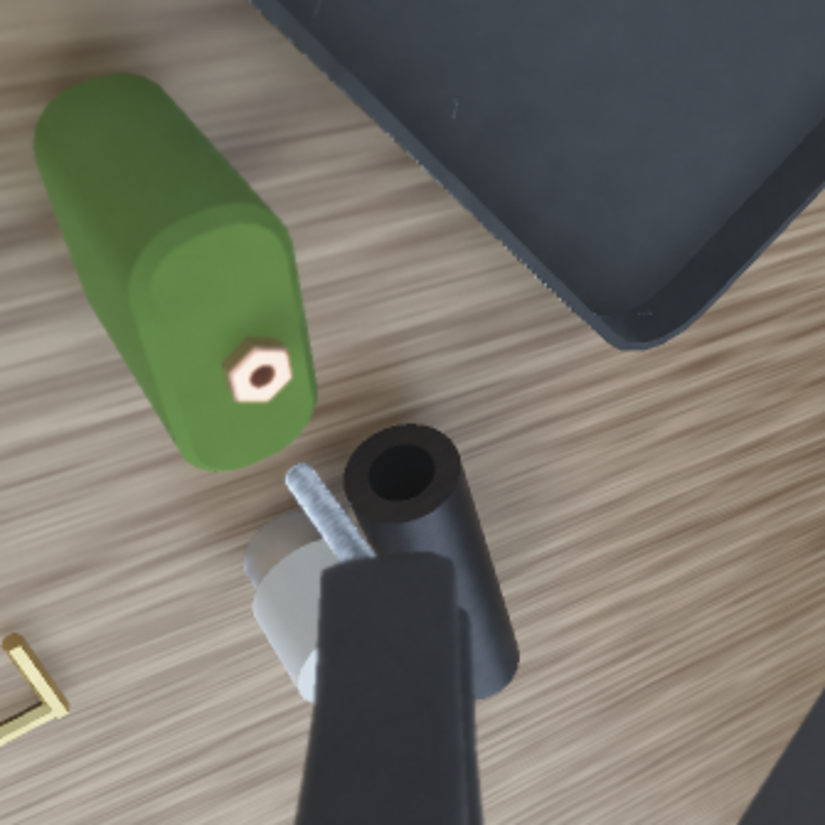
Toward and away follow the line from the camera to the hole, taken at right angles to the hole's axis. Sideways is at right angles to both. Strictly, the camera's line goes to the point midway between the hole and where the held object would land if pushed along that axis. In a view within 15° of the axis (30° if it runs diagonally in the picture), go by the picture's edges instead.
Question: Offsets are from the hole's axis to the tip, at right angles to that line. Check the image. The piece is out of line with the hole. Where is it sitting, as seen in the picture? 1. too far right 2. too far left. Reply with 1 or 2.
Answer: 2
